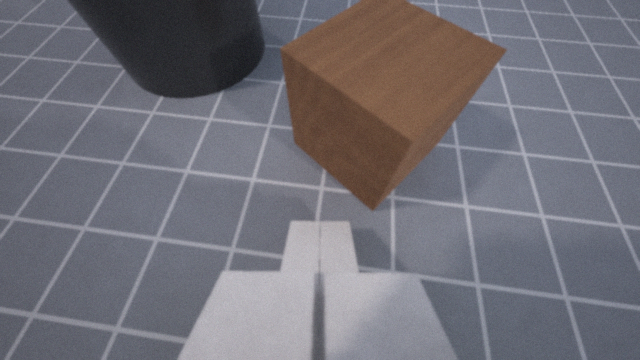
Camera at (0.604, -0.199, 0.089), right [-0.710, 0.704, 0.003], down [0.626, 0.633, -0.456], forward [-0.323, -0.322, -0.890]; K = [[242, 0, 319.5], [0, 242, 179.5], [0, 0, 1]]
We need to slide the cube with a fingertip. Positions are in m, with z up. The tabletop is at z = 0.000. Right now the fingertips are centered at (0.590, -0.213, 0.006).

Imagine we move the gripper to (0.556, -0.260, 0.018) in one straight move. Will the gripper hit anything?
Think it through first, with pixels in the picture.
Path of the gripper's tip: (319, 238) to (297, 91)
Height above the table: 0.006 m to 0.018 m
After 0.025 m, a finger hits the cube at (335, 151).
Answer: Yes.

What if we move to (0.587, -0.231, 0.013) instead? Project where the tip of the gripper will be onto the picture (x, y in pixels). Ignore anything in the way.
(287, 191)
